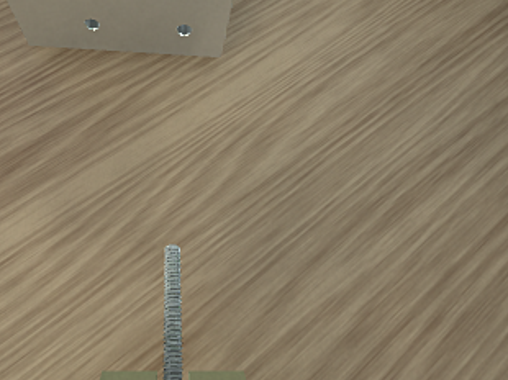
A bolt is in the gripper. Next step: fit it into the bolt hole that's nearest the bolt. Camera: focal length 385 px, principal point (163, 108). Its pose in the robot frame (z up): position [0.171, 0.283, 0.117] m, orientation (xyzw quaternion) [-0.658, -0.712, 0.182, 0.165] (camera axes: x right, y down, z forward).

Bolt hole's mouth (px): (184, 30)
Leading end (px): (172, 248)
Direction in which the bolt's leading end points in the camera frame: [0.01, -0.65, 0.76]
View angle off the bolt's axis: 61°
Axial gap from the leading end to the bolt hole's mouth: 69.0 mm
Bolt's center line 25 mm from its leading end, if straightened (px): (164, 371)
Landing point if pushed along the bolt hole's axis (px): (187, 29)
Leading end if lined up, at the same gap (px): (168, 248)

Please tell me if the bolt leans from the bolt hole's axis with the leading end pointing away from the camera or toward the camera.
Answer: Away

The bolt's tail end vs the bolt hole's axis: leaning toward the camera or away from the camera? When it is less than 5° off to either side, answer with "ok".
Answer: Toward

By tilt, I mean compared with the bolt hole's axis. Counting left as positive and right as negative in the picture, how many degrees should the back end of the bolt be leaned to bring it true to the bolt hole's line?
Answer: 4°

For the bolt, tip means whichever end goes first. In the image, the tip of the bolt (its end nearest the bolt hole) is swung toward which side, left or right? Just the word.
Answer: left

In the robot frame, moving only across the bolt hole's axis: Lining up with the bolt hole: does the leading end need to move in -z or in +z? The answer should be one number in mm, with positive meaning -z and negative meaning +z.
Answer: 0.7

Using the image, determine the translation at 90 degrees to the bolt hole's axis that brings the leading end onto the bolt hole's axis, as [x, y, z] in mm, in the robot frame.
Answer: [0.0, -0.9, -0.7]

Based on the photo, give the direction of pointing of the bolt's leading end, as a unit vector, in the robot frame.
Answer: [-0.93, -0.06, -0.36]

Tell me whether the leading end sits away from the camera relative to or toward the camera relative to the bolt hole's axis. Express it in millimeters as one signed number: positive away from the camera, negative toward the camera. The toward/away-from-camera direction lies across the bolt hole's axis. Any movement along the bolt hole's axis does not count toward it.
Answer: -0.7

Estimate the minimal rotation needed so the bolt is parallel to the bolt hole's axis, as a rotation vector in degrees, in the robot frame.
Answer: [0, 21, -4]
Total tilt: 21°
